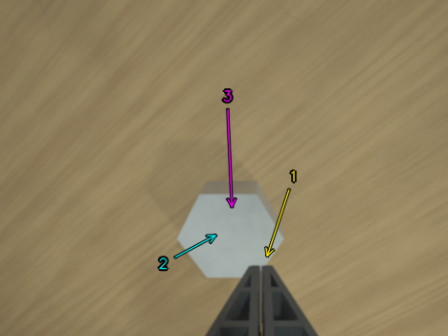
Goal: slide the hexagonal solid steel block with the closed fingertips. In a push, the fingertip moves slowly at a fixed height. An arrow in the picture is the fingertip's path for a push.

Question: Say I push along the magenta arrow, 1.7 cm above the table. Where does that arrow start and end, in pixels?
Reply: From [227, 109] to [231, 206]

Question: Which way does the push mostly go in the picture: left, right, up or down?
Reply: down

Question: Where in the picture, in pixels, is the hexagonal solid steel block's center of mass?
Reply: [231, 229]

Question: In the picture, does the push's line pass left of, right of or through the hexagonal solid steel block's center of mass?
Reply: Through it

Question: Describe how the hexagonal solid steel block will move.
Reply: It slides along with almost no turn.
